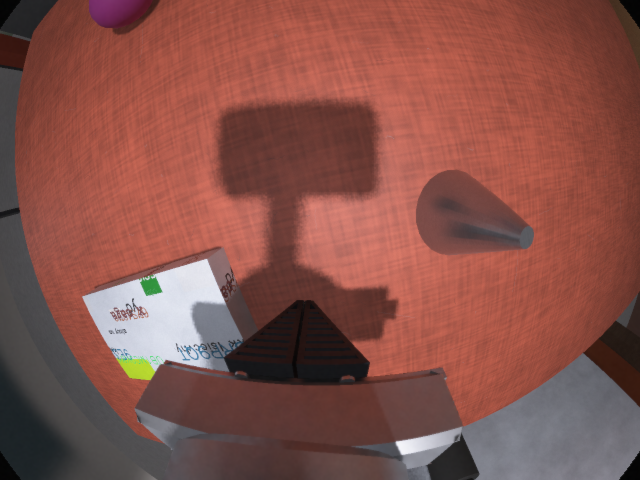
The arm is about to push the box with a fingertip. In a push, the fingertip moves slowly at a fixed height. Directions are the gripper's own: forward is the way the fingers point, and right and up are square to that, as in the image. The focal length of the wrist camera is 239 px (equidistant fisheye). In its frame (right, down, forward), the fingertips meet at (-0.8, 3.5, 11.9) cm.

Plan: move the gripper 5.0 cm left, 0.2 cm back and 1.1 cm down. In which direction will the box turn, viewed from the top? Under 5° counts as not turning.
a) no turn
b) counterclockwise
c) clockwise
a
